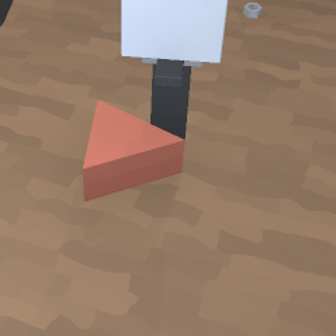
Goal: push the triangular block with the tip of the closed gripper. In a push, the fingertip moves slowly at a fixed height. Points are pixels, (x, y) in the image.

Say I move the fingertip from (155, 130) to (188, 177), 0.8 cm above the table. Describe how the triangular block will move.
It slides, and turns clockwise by about 20° (seen from above).
